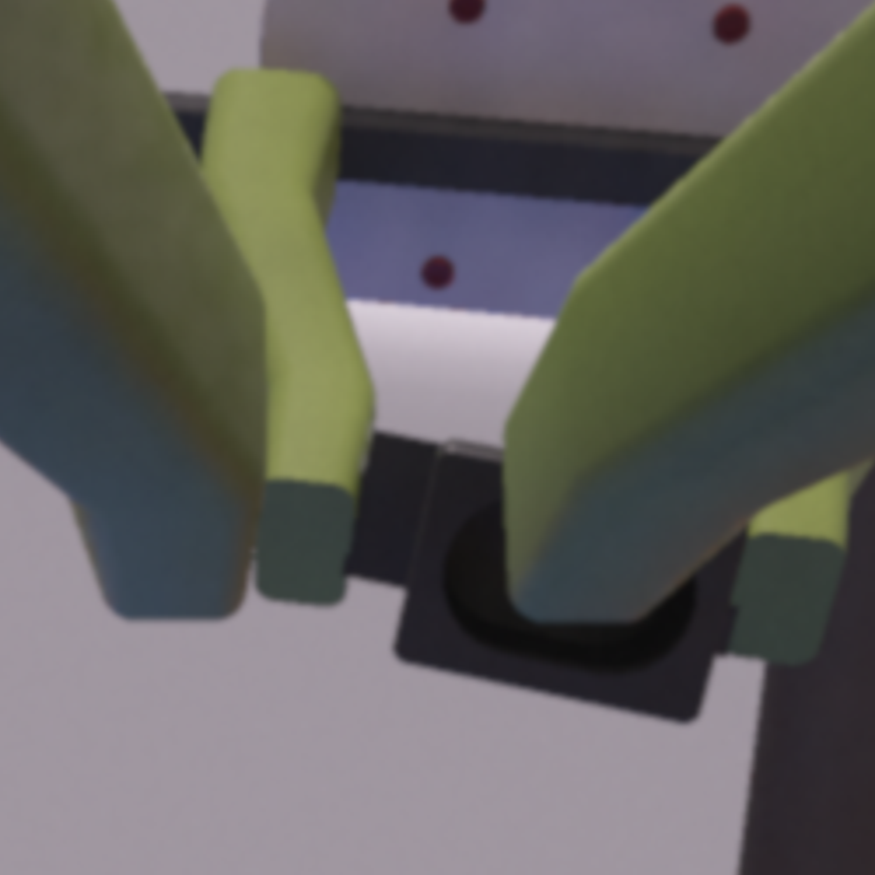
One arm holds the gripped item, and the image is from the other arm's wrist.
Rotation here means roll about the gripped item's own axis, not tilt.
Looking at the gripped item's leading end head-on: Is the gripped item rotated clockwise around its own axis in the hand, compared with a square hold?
yes
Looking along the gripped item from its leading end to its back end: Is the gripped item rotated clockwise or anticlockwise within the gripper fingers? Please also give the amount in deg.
clockwise, 5°
